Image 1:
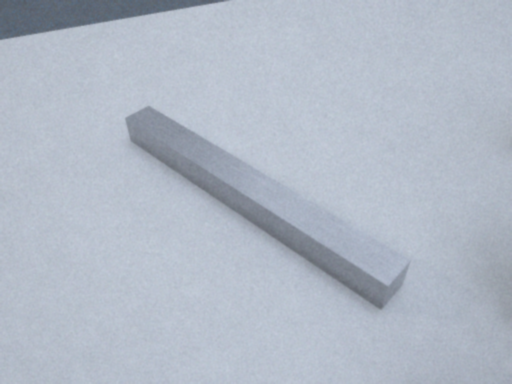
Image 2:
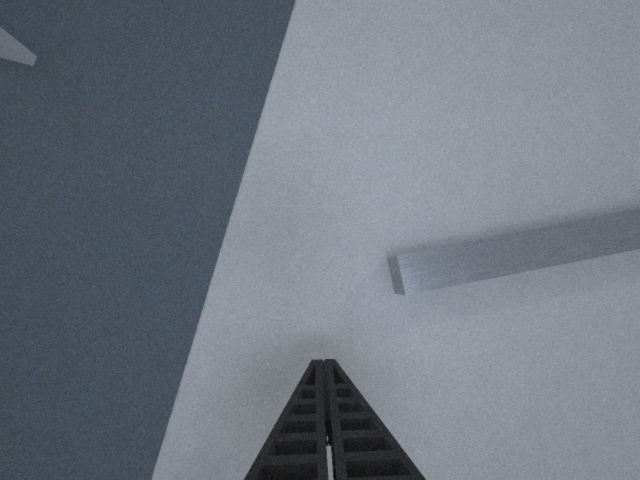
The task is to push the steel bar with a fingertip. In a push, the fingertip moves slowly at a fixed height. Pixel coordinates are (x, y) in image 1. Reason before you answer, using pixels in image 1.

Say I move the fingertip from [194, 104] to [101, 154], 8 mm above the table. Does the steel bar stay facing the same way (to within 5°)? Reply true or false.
Center of mass: [243, 189]
Looking along the push, its line passes 118 mm right of the center of mass.
Pushing on the right turns it counterclockwise.
Answer: false
